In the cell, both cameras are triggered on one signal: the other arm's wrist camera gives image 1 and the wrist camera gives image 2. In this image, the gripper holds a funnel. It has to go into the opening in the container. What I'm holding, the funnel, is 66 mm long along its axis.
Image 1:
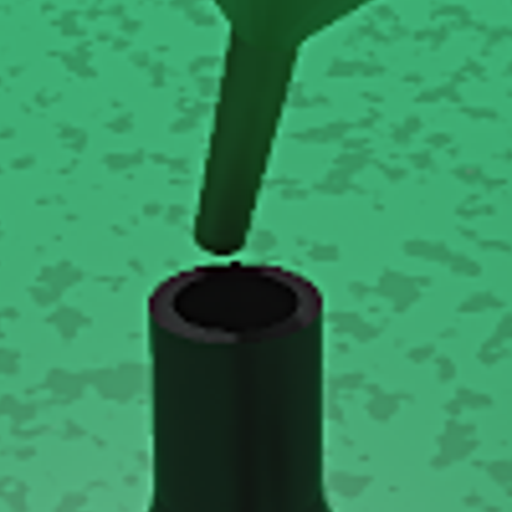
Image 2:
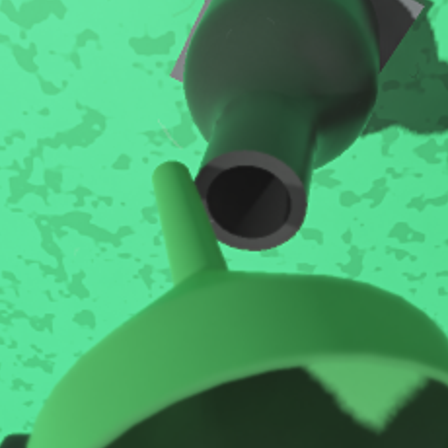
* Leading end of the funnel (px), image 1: (219, 237)
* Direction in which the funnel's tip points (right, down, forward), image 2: [-0.20, -0.59, 0.78]
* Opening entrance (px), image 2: (248, 203)
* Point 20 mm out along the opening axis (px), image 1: (233, 127)
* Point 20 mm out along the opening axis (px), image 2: (228, 279)
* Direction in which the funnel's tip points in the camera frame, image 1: [-0.18, 0.77, 0.61]
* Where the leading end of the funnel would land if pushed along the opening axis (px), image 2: (173, 173)
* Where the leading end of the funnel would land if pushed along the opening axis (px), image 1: (219, 249)
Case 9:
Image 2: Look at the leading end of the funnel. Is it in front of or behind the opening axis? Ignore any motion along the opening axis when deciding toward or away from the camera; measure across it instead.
In front
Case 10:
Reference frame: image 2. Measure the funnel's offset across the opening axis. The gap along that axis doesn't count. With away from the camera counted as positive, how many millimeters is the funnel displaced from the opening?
-1 mm
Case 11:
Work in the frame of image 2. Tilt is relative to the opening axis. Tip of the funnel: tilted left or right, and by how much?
Left by 19°
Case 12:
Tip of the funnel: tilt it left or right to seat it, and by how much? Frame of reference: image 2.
Right by 19°
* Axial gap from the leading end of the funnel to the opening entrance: 2 mm
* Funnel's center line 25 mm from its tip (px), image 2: (199, 270)
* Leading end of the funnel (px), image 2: (171, 178)
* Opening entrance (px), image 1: (235, 301)
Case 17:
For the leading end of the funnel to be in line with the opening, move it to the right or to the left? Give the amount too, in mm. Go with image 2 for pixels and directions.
13 mm right
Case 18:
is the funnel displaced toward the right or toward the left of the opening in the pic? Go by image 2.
toward the left
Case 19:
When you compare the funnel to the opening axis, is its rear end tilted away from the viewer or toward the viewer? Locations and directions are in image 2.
Toward
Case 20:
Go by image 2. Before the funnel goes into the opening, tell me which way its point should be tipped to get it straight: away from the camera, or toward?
Toward
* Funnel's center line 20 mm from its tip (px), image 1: (250, 101)
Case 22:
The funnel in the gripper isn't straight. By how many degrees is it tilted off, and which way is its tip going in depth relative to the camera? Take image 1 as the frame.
18°, tip away from the camera
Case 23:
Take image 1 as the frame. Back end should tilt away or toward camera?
away
